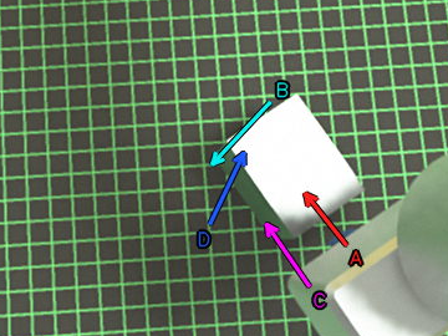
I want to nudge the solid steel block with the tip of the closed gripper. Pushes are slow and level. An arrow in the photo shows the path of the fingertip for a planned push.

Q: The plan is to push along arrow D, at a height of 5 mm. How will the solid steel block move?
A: It slides, and turns clockwise by about 40° (seen from above).
